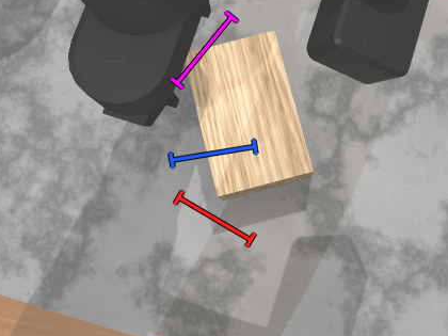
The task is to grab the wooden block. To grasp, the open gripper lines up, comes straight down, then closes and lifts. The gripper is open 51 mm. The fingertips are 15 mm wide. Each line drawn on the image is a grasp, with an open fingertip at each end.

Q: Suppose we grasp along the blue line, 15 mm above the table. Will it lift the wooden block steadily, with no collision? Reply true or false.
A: false
